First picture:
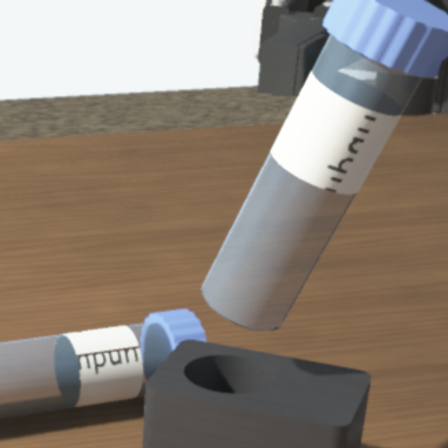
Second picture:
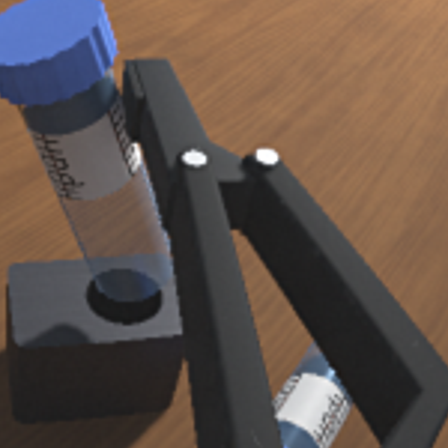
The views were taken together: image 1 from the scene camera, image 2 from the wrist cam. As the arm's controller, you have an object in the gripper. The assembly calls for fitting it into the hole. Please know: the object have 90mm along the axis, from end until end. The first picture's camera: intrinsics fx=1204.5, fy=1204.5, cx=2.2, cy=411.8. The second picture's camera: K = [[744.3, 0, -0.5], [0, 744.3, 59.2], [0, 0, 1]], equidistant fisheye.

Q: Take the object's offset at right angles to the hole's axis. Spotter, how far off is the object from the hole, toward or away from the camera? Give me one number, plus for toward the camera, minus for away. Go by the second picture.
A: +6 mm
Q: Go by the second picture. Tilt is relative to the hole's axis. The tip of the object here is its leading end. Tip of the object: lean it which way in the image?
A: Left
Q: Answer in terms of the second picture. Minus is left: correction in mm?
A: -2 mm
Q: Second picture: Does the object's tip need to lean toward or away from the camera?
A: It needs to lean toward the camera.
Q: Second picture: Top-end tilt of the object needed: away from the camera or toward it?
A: The top end needs tilting 7.9° away from the camera.
